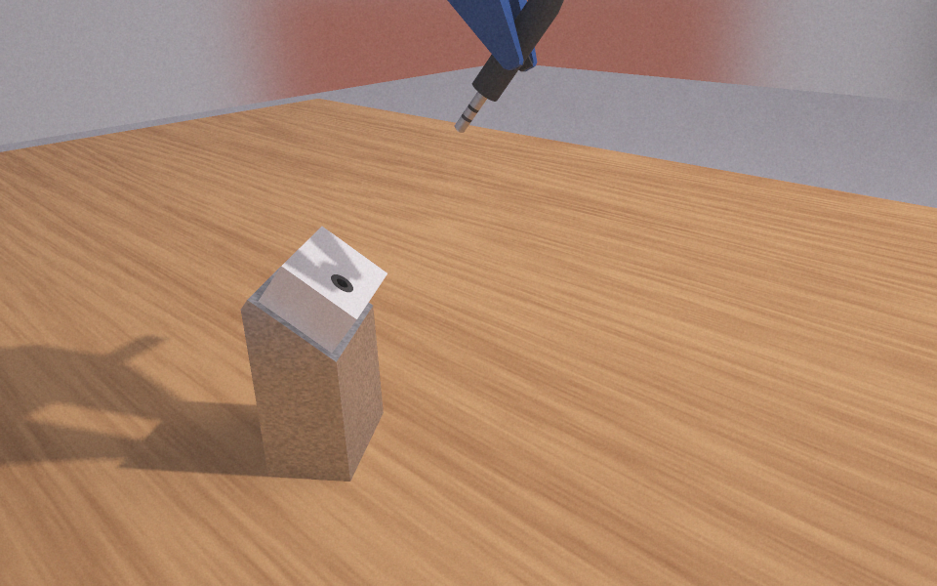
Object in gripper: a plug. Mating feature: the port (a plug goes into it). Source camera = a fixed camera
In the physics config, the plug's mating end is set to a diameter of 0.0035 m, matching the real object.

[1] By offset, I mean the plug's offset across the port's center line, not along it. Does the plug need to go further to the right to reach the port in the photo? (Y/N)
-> N
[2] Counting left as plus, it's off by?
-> -1.5 mm
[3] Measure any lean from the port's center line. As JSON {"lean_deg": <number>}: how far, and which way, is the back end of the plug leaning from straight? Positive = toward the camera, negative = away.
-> {"lean_deg": 4}
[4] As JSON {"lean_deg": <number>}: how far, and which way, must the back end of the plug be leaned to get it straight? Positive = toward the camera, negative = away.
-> {"lean_deg": -4}
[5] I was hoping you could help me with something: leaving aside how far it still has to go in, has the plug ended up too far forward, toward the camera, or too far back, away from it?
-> back
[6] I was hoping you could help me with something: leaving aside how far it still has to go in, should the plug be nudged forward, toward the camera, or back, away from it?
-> forward
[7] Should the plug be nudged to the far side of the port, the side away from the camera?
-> No
